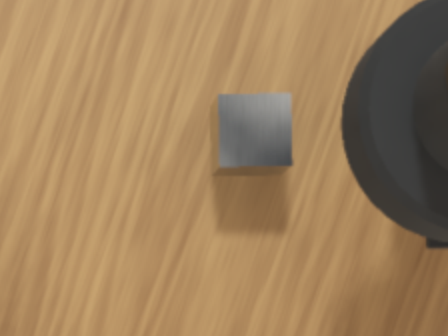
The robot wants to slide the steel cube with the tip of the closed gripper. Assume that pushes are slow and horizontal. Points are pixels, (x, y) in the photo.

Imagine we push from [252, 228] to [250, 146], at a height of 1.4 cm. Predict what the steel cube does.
It slides along with almost no turn.

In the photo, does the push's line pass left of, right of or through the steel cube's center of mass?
Through it

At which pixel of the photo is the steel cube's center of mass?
[250, 135]

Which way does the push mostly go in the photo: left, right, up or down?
up
